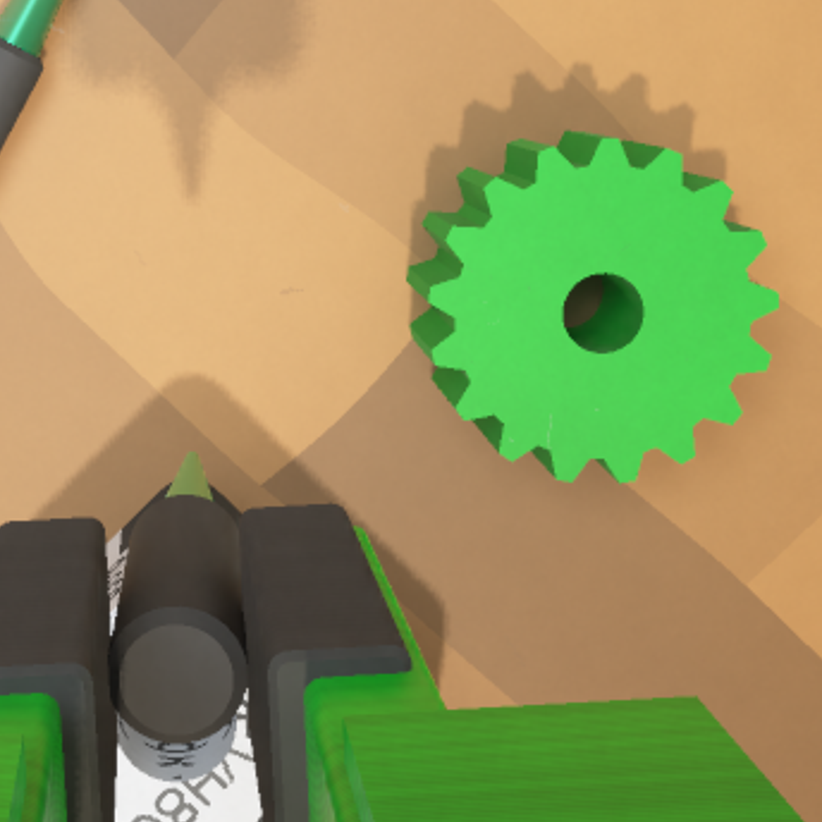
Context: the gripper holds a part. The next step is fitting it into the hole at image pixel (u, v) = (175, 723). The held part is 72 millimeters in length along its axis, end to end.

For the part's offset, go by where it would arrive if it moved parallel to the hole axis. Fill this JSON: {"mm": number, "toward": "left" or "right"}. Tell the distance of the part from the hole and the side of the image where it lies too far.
{"mm": 2.7, "toward": "right"}
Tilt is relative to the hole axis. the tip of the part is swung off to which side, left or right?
right
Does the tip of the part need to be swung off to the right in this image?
No.
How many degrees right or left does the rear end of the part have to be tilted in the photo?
2° right.
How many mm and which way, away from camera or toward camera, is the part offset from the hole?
36.7 mm toward the camera.
